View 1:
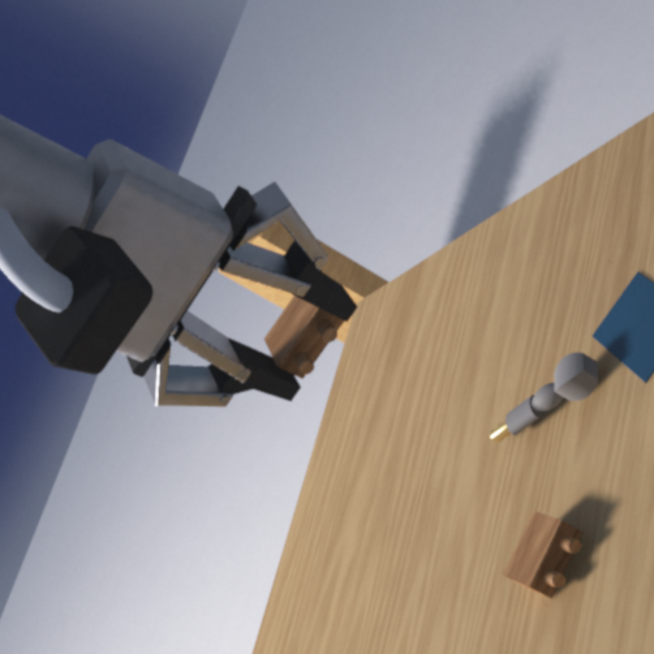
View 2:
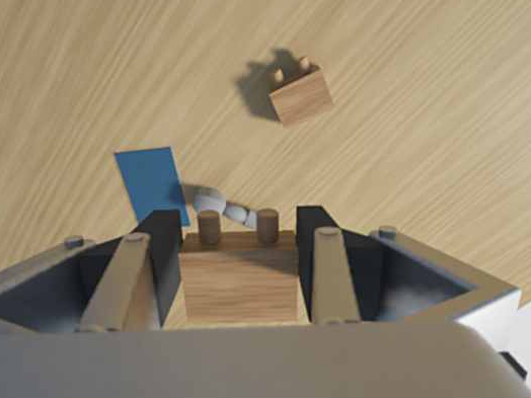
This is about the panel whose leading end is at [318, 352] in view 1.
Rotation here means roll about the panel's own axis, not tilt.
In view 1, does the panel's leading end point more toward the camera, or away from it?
Toward
